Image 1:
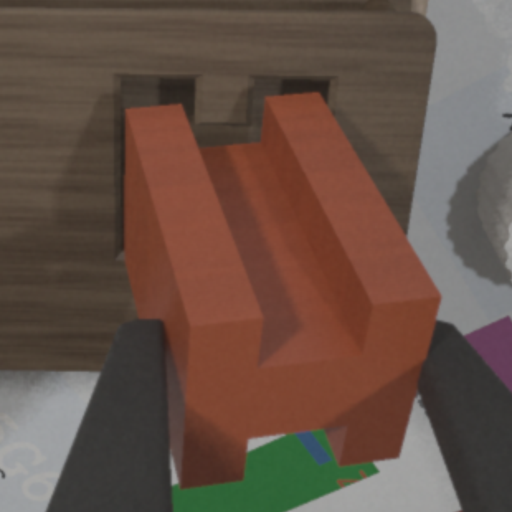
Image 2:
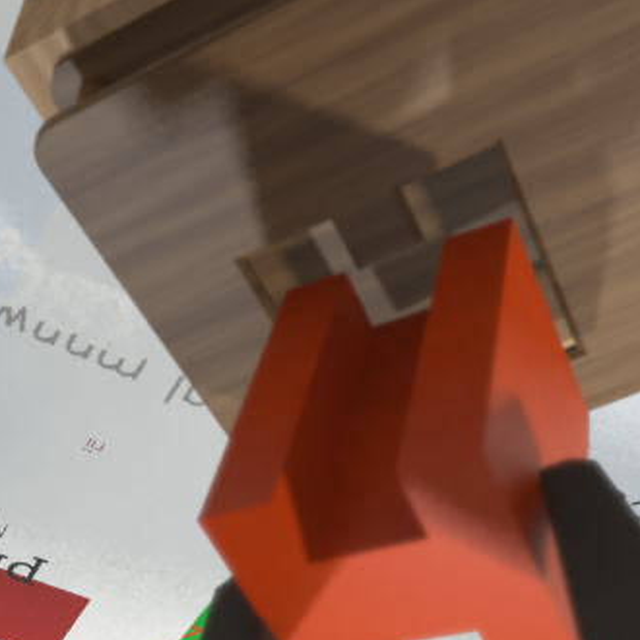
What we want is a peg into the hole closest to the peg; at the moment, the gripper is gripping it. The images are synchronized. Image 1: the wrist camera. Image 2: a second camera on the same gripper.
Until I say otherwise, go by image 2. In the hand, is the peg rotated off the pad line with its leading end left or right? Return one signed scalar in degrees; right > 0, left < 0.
+10
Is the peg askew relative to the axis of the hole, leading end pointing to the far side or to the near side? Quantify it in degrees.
5 degrees to the far side
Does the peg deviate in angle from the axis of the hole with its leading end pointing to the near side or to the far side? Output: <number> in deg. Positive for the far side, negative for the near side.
+5
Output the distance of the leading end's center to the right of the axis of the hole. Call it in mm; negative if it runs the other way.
+2
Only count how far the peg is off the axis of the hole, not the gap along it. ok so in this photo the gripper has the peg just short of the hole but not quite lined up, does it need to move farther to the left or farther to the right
farther to the left
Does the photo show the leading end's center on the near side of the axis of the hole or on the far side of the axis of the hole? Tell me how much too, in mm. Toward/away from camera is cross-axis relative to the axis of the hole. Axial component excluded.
2 mm to the far side
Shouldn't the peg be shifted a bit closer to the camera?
Yes
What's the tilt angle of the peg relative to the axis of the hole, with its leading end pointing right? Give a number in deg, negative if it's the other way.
+13
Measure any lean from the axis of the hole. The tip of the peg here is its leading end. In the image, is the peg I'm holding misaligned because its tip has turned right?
Yes
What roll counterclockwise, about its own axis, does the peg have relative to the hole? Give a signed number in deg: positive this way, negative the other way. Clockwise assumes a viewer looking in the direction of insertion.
0
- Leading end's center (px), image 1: [217, 179]
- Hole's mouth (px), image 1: [221, 172]
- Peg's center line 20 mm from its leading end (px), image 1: [253, 269]
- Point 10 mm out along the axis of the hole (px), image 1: [224, 206]
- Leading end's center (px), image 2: [439, 352]
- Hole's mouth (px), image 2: [417, 308]
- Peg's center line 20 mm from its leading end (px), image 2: [420, 454]
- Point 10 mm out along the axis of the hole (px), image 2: [426, 356]
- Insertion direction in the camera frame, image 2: [-0.02, -0.68, 0.74]
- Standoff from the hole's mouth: 7 mm
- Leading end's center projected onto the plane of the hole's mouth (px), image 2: [432, 321]
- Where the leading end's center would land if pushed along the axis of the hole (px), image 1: [215, 158]
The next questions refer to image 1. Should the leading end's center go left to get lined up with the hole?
No
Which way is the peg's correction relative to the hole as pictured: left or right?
Right
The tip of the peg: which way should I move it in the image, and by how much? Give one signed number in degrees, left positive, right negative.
-10°
